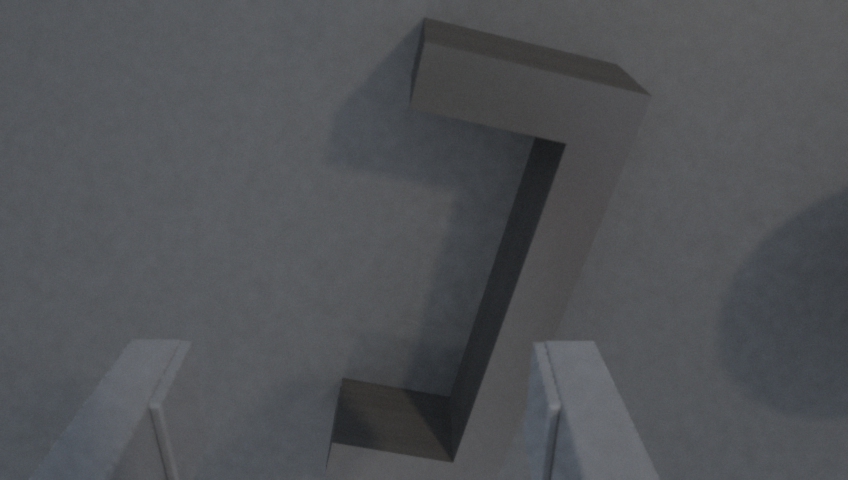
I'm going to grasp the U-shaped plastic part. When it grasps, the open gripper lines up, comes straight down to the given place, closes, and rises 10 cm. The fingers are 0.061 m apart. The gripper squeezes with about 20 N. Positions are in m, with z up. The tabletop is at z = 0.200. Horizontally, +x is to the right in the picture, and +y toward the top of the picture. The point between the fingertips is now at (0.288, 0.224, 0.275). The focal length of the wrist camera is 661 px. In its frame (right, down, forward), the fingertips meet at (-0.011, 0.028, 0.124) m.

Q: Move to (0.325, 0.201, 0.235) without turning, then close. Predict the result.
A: The fingers miss it, and close on air.

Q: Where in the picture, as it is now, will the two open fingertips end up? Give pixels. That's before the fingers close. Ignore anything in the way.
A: (407, 351) and (642, 352)

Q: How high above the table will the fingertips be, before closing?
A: 0.035 m

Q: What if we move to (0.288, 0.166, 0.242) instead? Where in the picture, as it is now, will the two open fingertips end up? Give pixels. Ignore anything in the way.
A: (271, 470) and (494, 470)

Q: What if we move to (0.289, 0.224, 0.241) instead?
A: (249, 289) and (510, 290)
